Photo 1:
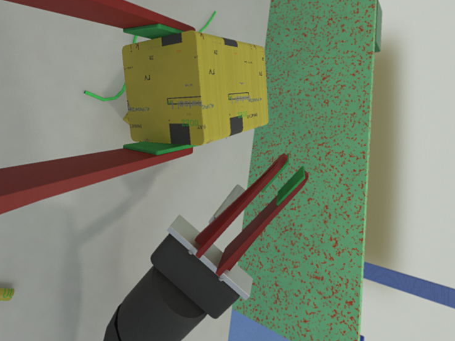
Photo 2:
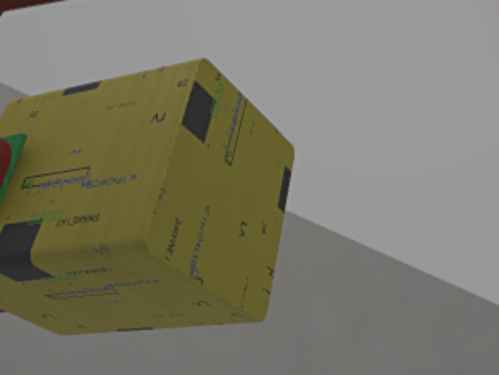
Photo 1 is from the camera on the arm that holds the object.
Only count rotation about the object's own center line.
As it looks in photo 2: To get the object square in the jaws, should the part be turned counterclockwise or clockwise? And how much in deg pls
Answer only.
counterclockwise, 5 deg
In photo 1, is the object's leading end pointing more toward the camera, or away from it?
away
